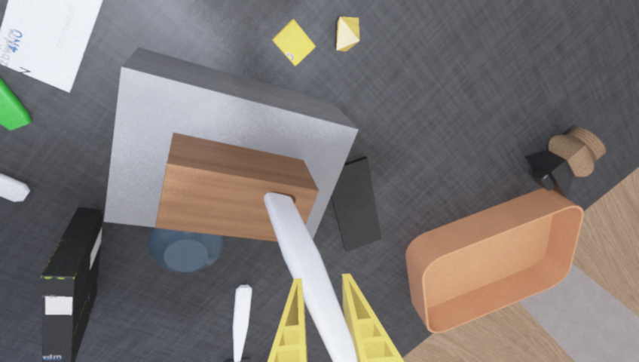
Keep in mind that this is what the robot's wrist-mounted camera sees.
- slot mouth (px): (280, 199)
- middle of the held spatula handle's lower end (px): (276, 197)
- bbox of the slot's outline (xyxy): [264, 191, 295, 207]
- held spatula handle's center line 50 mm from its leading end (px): (298, 247)
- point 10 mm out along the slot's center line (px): (283, 209)
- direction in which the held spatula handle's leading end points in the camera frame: [-0.28, -0.38, 0.88]
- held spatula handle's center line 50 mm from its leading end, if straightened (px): (296, 260)
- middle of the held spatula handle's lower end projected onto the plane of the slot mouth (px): (275, 191)
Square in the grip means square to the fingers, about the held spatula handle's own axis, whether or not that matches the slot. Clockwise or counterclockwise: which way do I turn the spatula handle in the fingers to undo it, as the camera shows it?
counterclockwise
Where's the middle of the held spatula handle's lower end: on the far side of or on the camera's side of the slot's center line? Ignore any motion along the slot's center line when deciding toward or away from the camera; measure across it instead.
camera's side
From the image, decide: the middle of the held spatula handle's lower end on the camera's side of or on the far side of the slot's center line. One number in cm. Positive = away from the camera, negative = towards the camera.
-0.7
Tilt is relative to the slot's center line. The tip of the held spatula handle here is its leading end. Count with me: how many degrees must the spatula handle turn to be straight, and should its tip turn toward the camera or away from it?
7 degrees, toward the camera.
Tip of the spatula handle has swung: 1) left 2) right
1
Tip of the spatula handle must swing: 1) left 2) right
2
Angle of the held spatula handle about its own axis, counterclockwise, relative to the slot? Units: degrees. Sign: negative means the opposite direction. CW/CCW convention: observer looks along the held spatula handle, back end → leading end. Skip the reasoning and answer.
-3
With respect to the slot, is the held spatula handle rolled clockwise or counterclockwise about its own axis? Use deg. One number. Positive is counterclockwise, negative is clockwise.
-3
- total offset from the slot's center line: 0.7 cm
